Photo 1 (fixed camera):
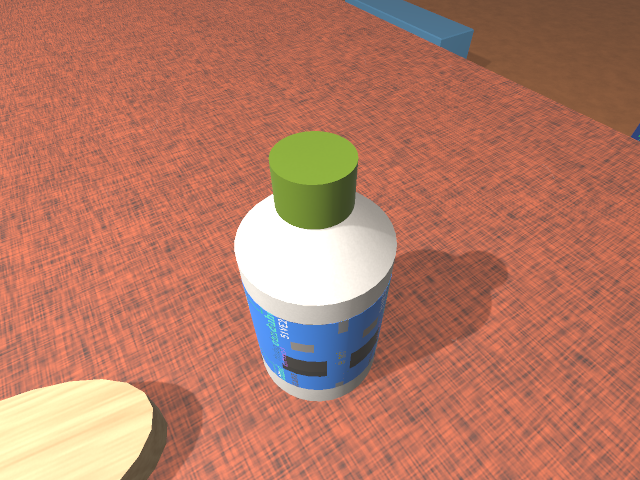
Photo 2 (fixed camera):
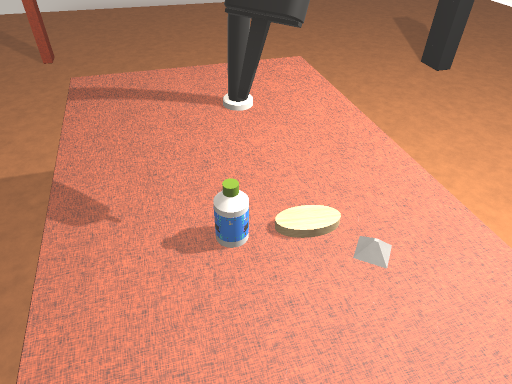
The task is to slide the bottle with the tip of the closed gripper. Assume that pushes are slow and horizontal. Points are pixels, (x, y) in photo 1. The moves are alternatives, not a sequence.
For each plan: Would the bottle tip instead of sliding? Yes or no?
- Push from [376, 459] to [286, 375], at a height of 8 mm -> No
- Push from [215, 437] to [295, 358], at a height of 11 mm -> No
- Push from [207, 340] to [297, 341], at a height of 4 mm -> No
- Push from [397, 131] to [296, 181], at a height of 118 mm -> Yes
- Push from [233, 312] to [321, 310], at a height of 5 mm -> No
